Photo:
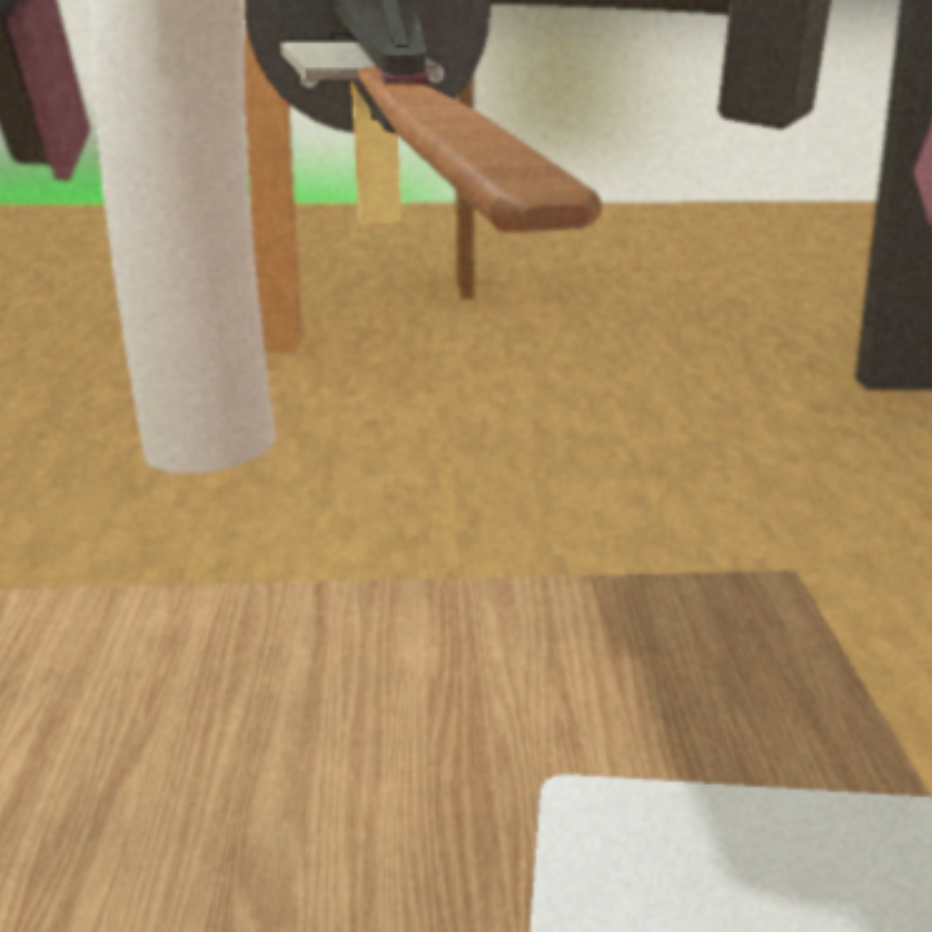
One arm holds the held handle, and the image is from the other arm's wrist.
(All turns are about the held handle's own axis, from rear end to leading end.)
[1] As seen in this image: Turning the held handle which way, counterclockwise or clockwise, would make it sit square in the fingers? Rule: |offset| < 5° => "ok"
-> ok
